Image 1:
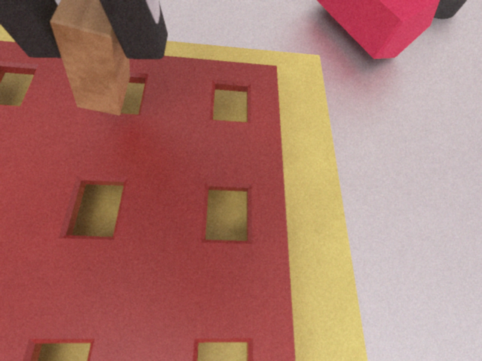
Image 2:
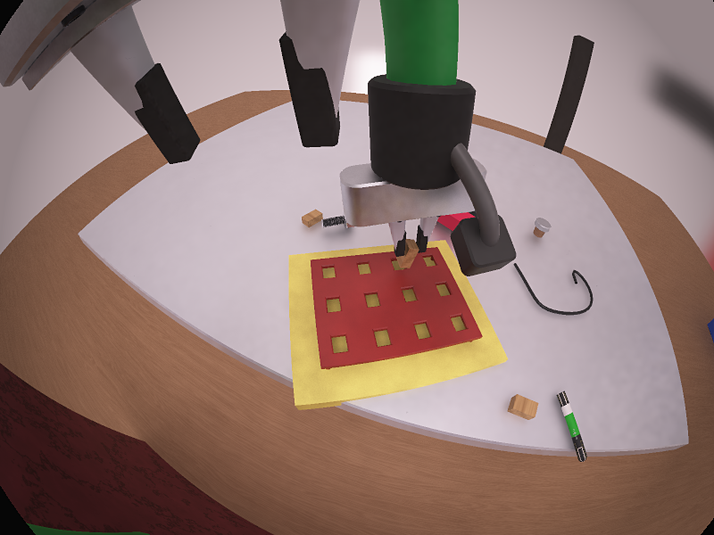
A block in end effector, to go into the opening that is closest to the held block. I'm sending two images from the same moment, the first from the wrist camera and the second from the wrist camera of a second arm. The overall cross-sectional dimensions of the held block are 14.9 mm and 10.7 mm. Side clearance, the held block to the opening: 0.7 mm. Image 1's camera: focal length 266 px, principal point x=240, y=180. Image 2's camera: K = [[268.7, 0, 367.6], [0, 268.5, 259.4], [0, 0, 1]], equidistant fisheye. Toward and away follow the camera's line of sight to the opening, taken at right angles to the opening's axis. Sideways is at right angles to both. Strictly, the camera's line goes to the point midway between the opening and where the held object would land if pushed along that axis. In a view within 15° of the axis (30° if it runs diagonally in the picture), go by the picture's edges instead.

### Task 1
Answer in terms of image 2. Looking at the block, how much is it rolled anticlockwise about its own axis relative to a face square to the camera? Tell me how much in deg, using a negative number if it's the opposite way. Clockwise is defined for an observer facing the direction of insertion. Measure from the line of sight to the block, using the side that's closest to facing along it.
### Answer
34
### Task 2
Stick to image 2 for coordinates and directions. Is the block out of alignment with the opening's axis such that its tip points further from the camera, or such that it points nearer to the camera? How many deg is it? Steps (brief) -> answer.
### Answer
If it were straight, the block would be seen about 45° from end-on
It's seen about 52° from end-on
Its top leans 52 - 45 = 7° further from the camera, so its tip points nearer to the camera
So: 7° nearer
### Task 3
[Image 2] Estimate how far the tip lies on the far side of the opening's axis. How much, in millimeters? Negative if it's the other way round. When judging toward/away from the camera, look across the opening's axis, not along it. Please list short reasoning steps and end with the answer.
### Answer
Image 2: tip at x=402, y=263, opening at x=398, y=263
Image 1: tip at x=105, y=91, opening at x=123, y=91
Let g be the gap along the axis, d the offset away from image 2's camera, and s the offset to the right in image 2
s ≈ 4.4 mm
In image 2 it looks 1.3 mm out along the axis: 0.7 g + 0.71 d - 0.01 s = 1.3
In image 1 it looks -4.6 mm across the axis (right is positive): 0.79 d + 0.62 s = -4.6
Solving: g = 11.3 mm, d = -9.3 mm
So: -9.3
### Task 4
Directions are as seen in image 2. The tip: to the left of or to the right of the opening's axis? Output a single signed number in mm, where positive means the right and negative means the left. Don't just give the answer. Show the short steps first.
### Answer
Tip at x=402, y=263, opening at x=398, y=263
Gap along the axis ≈ 11.2 mm
Pushed straight in, it lands at x=401, y=270
Its miss has a component of 4.1 px to the right
Scale that way ≈ 0.94 px/mm
Offset = 4.1 / 0.94 = 4.4 mm
So: 4.4
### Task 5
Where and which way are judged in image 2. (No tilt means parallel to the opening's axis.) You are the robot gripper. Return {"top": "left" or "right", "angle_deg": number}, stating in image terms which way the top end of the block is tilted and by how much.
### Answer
{"top": "right", "angle_deg": 11}
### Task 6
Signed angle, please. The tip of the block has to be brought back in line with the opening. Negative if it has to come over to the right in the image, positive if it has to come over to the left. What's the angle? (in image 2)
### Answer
-11°
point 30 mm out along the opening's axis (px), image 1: x=86, y=3
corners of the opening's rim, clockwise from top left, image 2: x=390, y=258, x=401, y=257, x=405, y=268, x=394, y=269
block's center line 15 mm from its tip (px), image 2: x=407, y=252
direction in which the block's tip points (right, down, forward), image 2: [-0.27, 0.72, 0.64]
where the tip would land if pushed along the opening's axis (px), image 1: x=117, y=116
